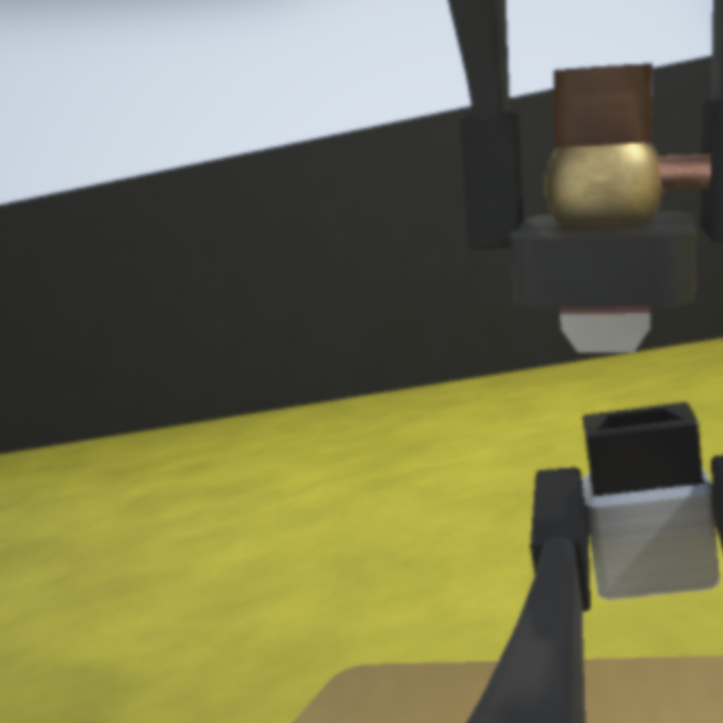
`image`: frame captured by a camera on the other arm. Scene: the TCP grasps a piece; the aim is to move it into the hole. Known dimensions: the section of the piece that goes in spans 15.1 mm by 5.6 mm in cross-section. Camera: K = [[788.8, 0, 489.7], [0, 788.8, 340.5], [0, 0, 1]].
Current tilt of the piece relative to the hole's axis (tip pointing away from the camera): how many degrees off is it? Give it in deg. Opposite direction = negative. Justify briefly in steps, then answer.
If it were straight, the piece would be seen about 71° from end-on
It's seen about 72° from end-on
Its rear end leans 72 - 71 = 1° away from the camera, so its tip points toward the camera
Answer: -1
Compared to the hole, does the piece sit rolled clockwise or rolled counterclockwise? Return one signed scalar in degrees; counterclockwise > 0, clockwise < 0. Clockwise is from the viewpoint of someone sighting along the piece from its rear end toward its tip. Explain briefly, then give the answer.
Across its tip, its midline runs from [579, 348] to [633, 349]
Matched to the hole, that would run from [579, 350] to [633, 348]
So it's rolled about 10° clockwise
Answer: -10
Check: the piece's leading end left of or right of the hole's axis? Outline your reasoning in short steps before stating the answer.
Tip at [606, 349], hole at [638, 417]
Gap along the axis ≈ 13.7 mm
Pushed straight in, it lands at [614, 420]
Its miss has a component of 24.0 px left
Scale that way ≈ 5.57 px/mm
Offset = 24.0 / 5.57 = 4.3 mm
Answer: Left
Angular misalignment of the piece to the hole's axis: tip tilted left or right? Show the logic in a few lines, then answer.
Tip at [606, 349]
30 mm back along its center line: [603, 177]
If it were straight, that would be at [586, 179]
The difference has a component of 17.1 px right
At about 6.09 px/mm, that's 17.1 / 6.09 = 2.8 mm
Its rear end leans asin(2.8 / 30) = 5° that way, so its tip points left
Answer: Left
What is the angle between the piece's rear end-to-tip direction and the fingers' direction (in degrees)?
0 degrees
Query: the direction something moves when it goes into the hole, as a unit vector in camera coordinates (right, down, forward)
[0.15, 0.94, 0.29]
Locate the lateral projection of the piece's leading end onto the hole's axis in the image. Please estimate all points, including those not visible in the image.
[630, 346]
